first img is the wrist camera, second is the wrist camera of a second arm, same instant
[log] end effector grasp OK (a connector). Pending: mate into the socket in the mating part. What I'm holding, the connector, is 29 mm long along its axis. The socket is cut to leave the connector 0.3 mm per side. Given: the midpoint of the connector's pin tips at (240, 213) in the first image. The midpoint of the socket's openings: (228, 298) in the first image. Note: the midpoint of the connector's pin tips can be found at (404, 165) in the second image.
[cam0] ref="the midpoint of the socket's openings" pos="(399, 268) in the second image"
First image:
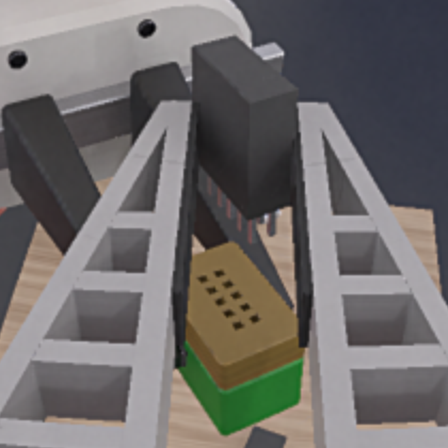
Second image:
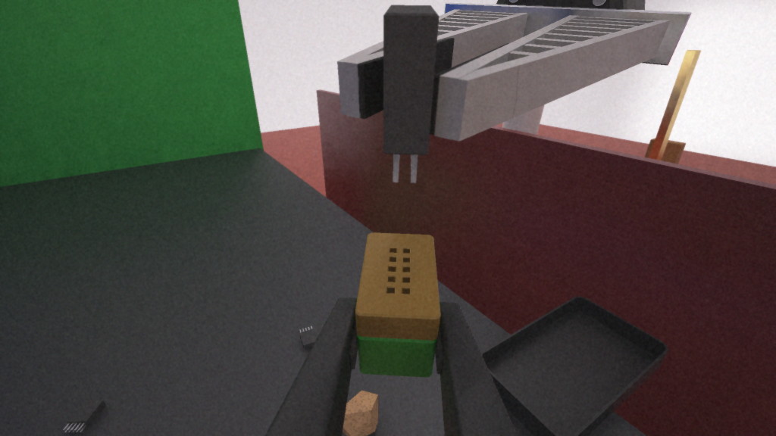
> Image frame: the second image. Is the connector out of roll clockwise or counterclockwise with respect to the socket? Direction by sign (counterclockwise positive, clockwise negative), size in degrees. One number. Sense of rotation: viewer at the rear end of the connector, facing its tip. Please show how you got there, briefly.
Across its tip, its midline runs from (394, 165) to (415, 165)
Matched to the socket, that would run from (394, 165) to (415, 165)
So it's rolled about 0°
Answer: 0
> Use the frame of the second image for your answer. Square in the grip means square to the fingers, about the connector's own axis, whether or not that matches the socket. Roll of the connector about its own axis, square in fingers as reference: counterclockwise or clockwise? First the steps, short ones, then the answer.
Across its tip, its midline runs from (394, 165) to (415, 165)
Square in the fingers, that would run from (395, 162) to (414, 168)
So it's rolled about 30° counterclockwise
Answer: Counterclockwise
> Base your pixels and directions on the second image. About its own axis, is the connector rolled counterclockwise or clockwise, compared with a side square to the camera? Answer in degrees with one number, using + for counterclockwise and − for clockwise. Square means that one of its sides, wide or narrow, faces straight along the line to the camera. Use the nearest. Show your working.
Across its tip, its midline runs from (394, 165) to (415, 165)
Square to the camera, that would run from (394, 164) to (415, 165)
So it's rolled about 0°
Answer: 0
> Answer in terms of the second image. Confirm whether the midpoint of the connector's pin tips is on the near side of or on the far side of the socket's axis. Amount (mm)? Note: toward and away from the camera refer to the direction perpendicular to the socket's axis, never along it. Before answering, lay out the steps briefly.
The second image: tip at (404, 165), socket at (399, 268)
The first image: tip at (240, 213), socket at (228, 298)
Let g be the gap along the axis, d the offset away from the second image's camera, and s the offset to the right in the second image
s ≈ 0.4 mm
In the second image it looks 22.0 mm out along the axis: 0.72 g + 0.69 d = 22.0
In the first image it looks 14.2 mm out along the axis: 0.69 g - 0.64 d - 0.34 s = 14.2
Solving: g = 25.6 mm, d = 5.2 mm
Answer: Far side, 5.2 mm
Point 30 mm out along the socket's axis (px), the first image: (228, 174)
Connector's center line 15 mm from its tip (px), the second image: (407, 93)
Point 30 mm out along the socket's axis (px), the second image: (403, 156)
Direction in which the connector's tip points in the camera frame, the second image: [-0.01, 0.82, 0.58]
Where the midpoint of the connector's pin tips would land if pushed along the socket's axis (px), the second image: (401, 254)
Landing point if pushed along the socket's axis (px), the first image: (239, 316)
